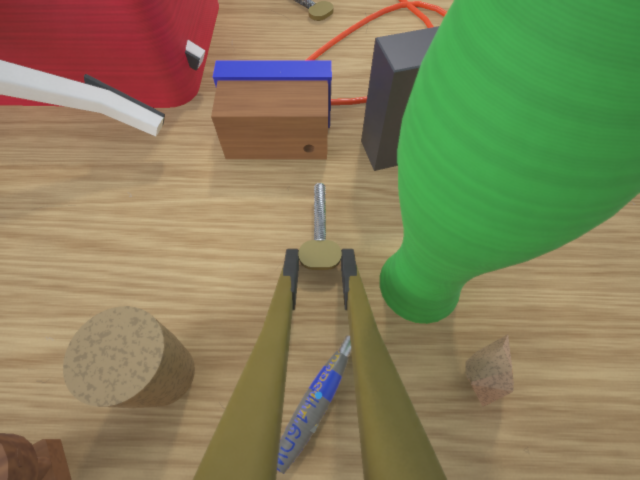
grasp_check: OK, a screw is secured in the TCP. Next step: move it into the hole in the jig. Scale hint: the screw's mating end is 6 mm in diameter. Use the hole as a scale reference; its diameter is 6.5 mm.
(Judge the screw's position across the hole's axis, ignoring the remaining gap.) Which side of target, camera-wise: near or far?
Far.
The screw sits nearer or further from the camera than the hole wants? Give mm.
Further, 2.2 mm.
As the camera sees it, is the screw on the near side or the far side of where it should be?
the far side
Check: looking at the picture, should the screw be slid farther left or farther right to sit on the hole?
Farther left
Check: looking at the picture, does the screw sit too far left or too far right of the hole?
Too far right
